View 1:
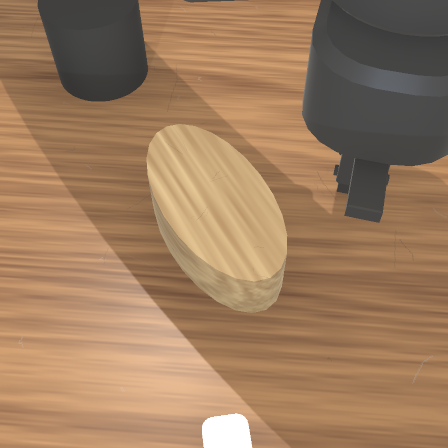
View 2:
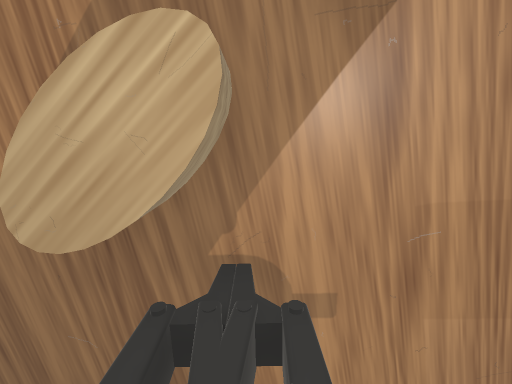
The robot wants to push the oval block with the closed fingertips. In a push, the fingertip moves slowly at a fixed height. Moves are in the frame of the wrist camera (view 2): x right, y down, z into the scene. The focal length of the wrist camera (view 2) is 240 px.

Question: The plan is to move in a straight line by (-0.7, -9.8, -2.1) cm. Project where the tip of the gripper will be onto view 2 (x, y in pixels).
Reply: (211, 11)

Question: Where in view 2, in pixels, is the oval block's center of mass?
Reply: (128, 143)

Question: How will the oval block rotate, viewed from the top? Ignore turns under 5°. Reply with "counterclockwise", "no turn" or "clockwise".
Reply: counterclockwise
